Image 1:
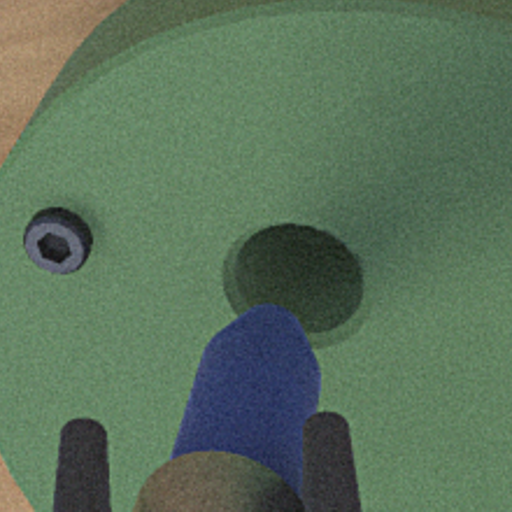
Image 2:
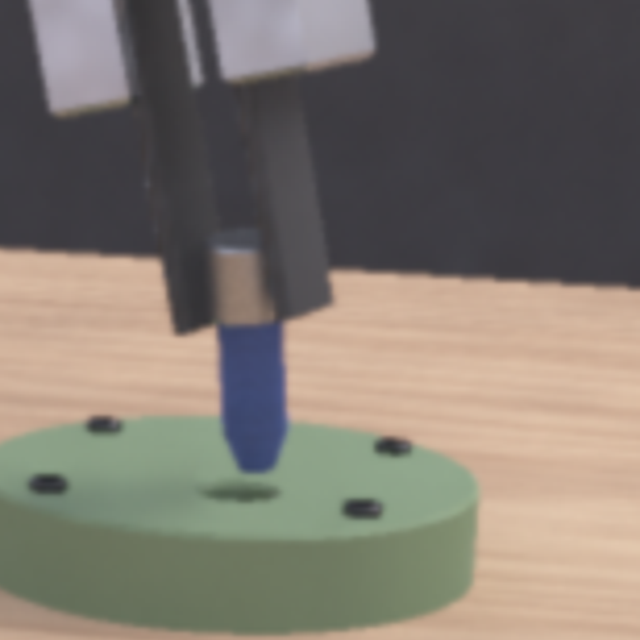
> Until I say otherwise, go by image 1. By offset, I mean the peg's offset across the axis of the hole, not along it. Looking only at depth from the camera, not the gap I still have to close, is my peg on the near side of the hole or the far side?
It's on the far side.
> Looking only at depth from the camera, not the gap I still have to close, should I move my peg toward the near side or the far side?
Toward the near side.
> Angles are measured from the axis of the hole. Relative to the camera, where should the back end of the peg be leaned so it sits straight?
Away from the camera
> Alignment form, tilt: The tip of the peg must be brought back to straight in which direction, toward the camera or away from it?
The tip must be brought back 7.3° toward the camera.
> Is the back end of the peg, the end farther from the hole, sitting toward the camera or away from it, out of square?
Toward the camera
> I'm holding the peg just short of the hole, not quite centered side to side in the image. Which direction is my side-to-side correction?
Rightward.
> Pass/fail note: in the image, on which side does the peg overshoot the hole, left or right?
Left
